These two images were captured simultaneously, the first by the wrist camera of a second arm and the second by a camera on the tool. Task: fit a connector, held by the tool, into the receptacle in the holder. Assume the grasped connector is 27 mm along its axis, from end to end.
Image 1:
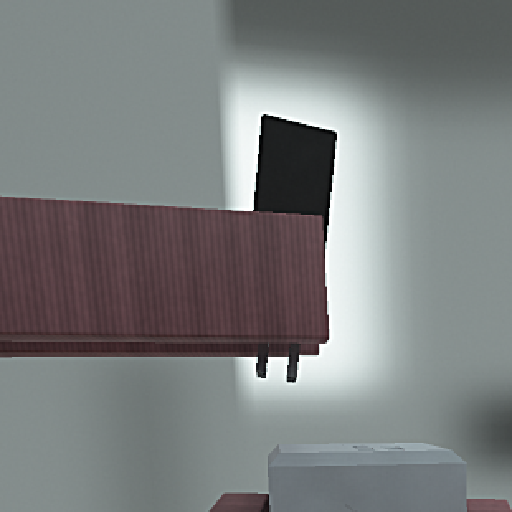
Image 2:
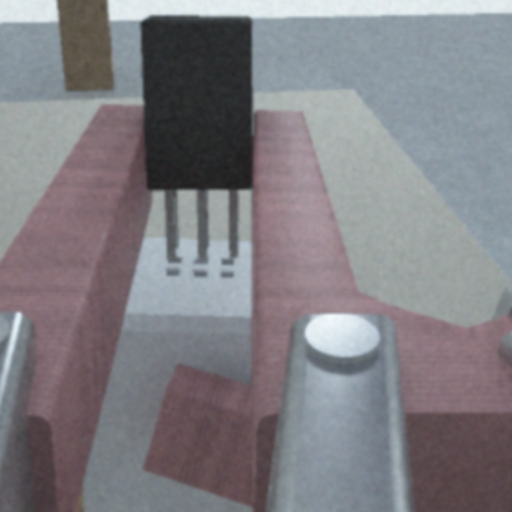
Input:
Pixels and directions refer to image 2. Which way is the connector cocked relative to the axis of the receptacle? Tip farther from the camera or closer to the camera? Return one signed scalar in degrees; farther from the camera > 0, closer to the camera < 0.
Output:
-8

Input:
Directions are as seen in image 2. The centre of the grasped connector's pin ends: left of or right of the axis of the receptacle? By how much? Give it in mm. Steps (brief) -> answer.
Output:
Tip at (203, 252), receptacle at (200, 266)
Gap along the axis ≈ 8.6 mm
Pushed straight in, it lands at (201, 315)
Its miss has a component of 2.3 px right
Scale that way ≈ 8.02 px/mm
Offset = 2.3 / 8.02 = 0.3 mm
Answer: 0.3 mm right

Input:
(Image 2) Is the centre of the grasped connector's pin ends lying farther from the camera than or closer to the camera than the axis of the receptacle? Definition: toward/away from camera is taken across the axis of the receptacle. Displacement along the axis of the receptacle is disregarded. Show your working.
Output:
Image 2: tip at (203, 252), receptacle at (200, 266)
Image 1: tip at (276, 377), receptacle at (378, 447)
Let g be the gap along the axis, d the offset away from image 2's camera, and s the offset to the right in image 2
s ≈ 0.3 mm
In image 2 it looks 1.7 mm out along the axis: 0.88 g + 0.48 d = 1.7
In image 1 it looks -11.8 mm across the axis (right is positive): 0.99 d + 0.16 s = -11.8
Solving: g = 8.5 mm, d = -12.0 mm
Answer: Closer

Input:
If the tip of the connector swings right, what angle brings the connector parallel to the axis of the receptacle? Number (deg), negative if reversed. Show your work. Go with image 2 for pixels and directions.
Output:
Tip at (203, 252)
20 mm back along its center line: (200, 80)
If it were straight, that would be at (209, 86)
The difference has a component of 10.2 px left
At about 9.34 px/mm, that's 10.2 / 9.34 = 1.1 mm
Its rear end leans asin(1.1 / 20) = 3° that way, so its tip points right
Answer: -3

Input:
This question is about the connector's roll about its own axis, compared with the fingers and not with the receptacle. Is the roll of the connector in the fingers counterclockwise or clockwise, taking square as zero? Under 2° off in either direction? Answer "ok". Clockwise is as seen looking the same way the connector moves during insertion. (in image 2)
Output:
ok

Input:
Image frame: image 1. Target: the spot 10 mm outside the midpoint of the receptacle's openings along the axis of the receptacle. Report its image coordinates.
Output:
(376, 366)

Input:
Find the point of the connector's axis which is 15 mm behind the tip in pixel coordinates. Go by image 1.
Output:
(288, 247)

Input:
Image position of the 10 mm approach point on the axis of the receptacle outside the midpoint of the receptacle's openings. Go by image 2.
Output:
(203, 198)

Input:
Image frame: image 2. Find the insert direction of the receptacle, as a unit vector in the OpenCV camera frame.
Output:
[-0.10, 0.92, 0.38]

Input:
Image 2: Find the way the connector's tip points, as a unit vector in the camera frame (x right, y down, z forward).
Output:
[-0.02, 0.97, 0.26]

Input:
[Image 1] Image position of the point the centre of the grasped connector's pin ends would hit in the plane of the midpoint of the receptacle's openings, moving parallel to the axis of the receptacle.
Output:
(280, 449)

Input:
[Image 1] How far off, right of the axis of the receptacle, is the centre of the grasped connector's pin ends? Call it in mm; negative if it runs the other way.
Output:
-11.9

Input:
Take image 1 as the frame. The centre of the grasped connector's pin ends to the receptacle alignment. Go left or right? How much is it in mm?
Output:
11.9 mm right

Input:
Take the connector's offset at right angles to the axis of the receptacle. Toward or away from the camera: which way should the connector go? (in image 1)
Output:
Away from the camera

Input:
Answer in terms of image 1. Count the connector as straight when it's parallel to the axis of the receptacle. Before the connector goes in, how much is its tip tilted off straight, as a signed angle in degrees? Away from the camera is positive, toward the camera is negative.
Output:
-4°

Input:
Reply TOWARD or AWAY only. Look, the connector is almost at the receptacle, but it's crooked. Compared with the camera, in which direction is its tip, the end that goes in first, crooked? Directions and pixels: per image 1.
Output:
TOWARD

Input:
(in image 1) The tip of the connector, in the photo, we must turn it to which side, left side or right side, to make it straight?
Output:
right

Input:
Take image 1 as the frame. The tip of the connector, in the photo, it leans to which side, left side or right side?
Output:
left
